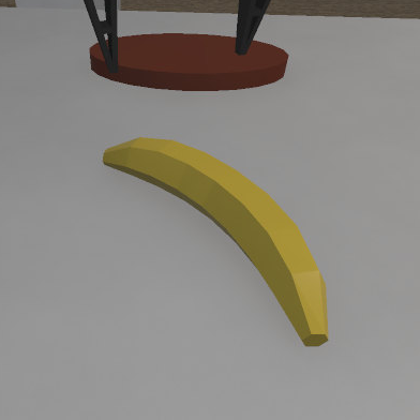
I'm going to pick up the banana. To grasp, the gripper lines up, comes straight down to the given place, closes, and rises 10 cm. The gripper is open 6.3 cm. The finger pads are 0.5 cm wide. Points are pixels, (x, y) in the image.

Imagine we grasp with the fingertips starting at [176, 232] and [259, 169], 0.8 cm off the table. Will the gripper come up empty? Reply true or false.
false
